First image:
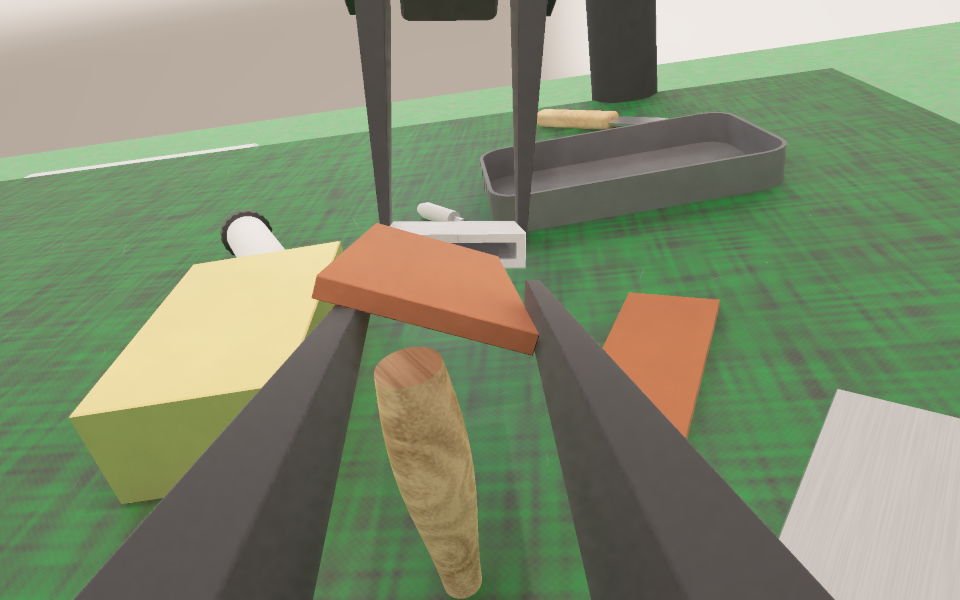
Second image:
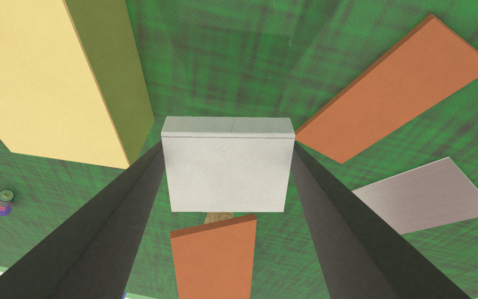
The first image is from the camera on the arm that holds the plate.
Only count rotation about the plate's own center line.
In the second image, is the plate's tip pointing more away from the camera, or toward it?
toward

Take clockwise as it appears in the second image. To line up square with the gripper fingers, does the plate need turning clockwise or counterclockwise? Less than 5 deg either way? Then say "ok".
clockwise

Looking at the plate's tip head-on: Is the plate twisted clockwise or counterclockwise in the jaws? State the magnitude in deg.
16 deg counterclockwise

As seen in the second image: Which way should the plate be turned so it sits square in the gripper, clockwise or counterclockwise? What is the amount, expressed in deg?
16 deg clockwise

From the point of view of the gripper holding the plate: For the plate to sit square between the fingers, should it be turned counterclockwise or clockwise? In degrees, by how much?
16 deg counterclockwise
